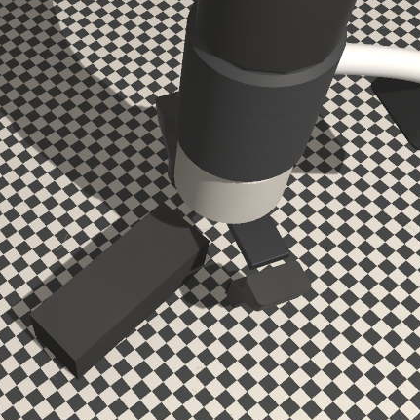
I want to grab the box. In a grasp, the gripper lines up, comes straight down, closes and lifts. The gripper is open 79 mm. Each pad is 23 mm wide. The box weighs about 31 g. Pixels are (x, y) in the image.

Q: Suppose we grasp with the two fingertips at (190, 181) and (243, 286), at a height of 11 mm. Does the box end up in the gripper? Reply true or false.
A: false
